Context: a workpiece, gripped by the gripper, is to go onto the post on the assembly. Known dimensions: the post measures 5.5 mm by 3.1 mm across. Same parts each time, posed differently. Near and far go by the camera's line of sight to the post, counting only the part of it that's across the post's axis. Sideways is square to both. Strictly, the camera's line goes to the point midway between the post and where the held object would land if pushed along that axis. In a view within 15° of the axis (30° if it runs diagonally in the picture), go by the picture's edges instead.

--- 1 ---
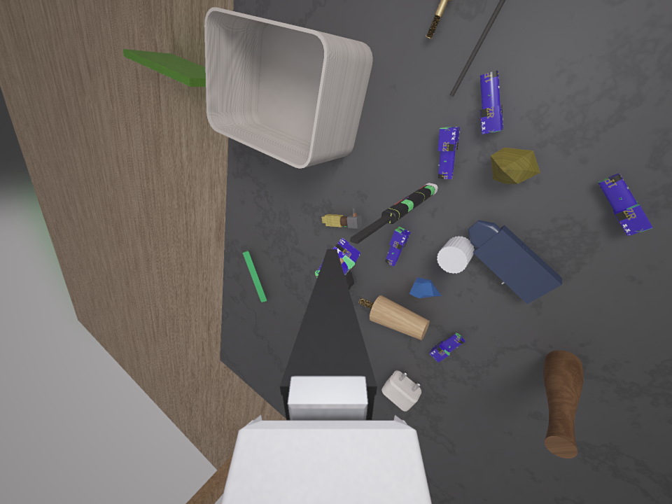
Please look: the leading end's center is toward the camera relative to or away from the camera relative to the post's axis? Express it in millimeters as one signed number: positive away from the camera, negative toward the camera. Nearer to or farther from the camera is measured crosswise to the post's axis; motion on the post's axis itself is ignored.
-0.5
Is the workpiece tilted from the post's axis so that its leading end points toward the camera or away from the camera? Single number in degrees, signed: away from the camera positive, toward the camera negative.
20
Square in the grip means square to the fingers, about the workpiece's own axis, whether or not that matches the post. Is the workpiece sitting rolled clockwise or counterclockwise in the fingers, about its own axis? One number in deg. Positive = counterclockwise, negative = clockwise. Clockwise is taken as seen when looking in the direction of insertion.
-34
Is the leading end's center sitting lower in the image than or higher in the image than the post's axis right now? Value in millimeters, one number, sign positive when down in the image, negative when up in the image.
2.8
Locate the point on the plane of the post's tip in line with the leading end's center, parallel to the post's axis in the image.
(357, 244)
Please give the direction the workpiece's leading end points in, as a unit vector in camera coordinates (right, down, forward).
[0.24, -0.30, 0.92]

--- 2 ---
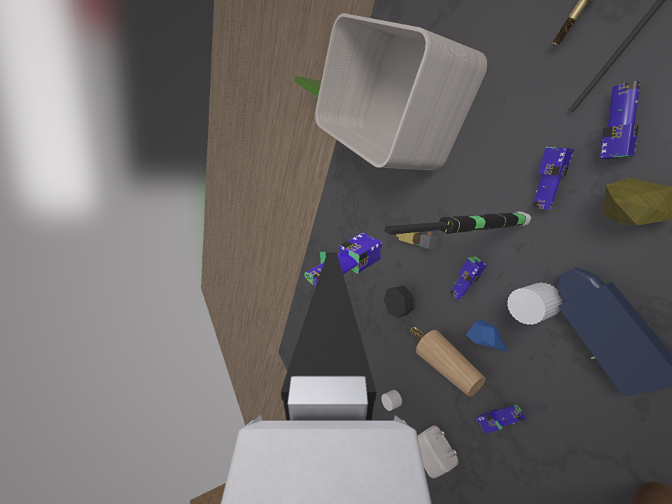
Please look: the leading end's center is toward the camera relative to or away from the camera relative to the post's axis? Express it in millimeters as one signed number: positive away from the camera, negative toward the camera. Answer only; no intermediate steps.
3.5
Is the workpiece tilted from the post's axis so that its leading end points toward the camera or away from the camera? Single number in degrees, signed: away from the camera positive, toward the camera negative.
6
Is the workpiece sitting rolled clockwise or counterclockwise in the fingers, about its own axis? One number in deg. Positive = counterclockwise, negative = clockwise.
0
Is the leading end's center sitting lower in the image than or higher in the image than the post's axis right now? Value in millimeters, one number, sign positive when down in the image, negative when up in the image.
7.3
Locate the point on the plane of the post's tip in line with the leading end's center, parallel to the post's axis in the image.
(384, 244)
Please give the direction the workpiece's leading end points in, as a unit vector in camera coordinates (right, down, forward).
[0.71, -0.39, 0.59]

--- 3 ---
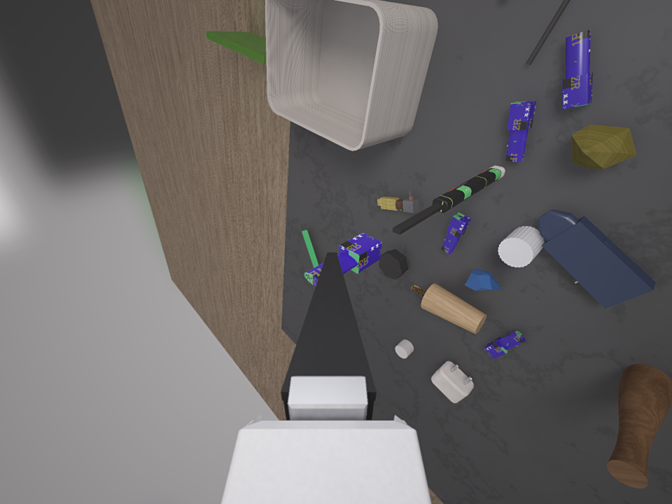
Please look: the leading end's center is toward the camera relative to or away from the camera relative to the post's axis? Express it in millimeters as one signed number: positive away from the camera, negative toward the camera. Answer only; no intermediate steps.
0.0
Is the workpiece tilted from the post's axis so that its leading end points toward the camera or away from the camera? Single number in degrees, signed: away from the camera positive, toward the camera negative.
0
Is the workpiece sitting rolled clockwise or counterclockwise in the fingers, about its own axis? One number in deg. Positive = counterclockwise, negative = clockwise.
0
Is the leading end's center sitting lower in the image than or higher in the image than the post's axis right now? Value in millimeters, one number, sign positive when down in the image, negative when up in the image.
0.0
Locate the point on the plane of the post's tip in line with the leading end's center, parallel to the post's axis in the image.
(396, 231)
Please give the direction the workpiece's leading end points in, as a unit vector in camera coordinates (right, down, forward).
[0.71, -0.39, 0.59]

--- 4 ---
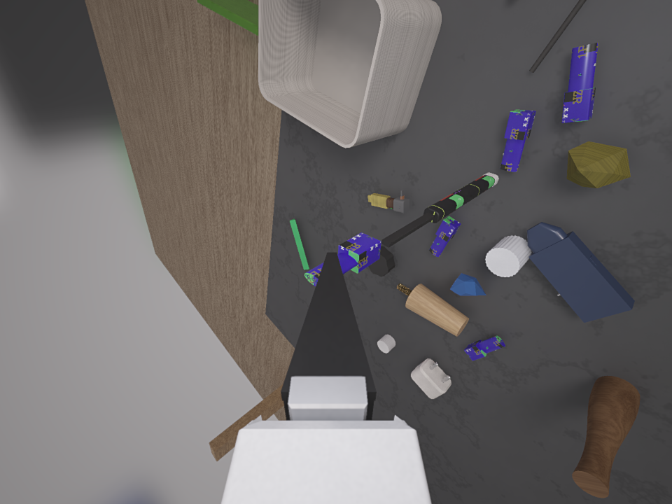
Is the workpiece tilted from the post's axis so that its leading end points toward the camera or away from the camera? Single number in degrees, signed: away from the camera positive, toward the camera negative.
1
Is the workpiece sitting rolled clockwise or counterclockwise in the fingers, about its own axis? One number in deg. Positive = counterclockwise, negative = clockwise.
0
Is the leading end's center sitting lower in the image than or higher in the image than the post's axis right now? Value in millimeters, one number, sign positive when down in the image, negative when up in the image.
-3.4
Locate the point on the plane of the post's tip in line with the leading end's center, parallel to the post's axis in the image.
(383, 237)
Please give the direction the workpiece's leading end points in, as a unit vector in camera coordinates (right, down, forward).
[0.69, -0.39, 0.61]

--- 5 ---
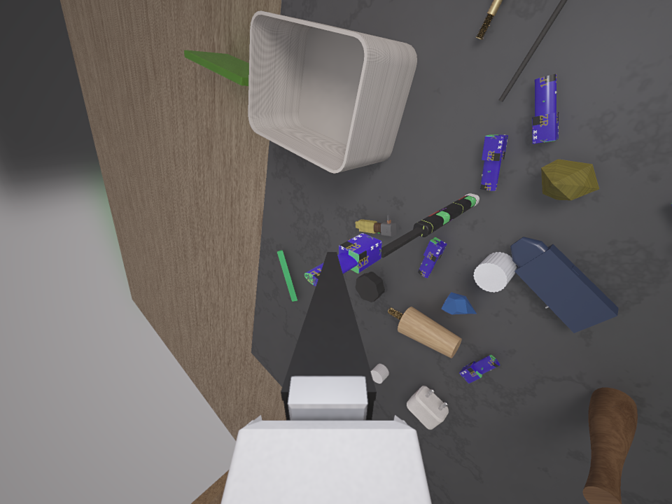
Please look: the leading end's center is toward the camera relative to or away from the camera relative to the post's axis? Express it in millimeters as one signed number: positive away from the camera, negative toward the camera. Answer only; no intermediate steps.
-7.1
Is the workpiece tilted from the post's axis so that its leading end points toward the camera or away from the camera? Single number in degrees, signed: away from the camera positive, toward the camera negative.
-6
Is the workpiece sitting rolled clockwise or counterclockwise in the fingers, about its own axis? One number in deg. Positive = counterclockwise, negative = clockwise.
3
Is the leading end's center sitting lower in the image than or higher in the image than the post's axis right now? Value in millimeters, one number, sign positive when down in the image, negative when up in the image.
-6.4
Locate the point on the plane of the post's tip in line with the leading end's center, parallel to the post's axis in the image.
(382, 239)
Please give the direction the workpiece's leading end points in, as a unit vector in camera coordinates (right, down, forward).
[0.71, -0.39, 0.59]

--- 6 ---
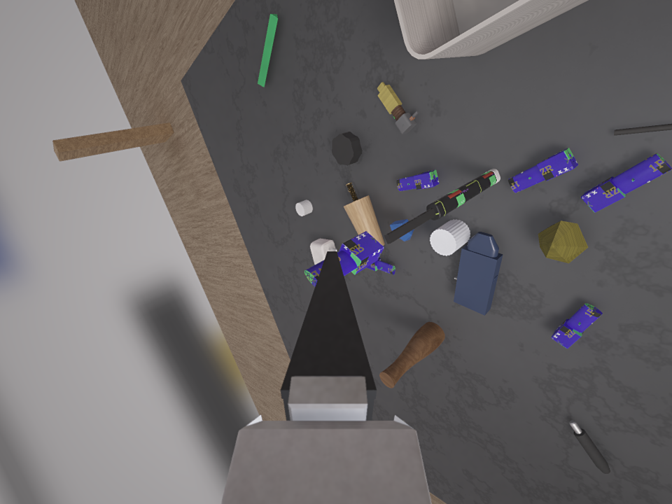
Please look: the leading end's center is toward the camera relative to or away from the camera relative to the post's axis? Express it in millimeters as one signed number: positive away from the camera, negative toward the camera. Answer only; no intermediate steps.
-1.0
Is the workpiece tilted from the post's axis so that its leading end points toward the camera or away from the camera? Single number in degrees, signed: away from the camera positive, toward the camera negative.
0
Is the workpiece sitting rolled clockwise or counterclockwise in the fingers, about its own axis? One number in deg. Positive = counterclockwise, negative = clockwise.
-20
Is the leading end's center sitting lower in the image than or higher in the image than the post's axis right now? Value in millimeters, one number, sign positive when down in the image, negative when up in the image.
-1.4
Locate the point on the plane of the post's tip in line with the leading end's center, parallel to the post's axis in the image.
(387, 236)
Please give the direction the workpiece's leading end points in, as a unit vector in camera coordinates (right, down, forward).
[0.72, -0.39, 0.58]

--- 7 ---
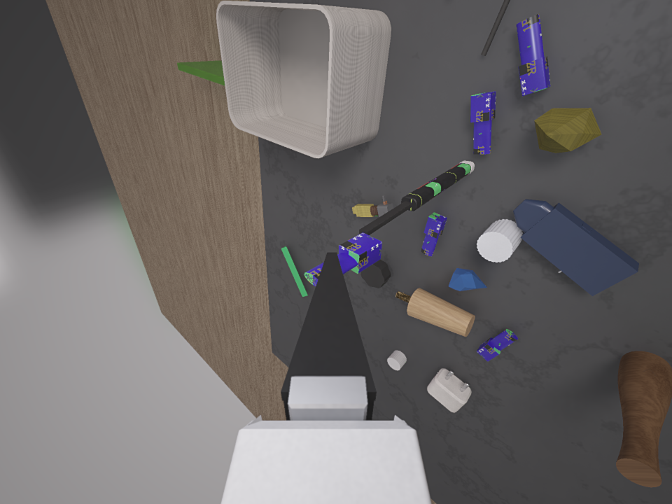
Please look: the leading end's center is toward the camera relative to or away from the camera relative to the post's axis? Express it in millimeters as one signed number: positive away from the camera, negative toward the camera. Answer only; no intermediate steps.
-0.5
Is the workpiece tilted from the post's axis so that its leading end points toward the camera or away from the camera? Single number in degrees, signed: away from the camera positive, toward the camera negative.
-3
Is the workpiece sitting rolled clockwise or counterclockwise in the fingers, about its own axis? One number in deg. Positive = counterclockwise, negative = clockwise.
0
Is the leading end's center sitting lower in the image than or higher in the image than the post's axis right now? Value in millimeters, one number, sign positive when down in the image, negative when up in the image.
8.2
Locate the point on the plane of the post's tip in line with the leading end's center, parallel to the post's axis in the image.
(372, 245)
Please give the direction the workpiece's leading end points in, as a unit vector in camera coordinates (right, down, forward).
[0.71, -0.39, 0.59]
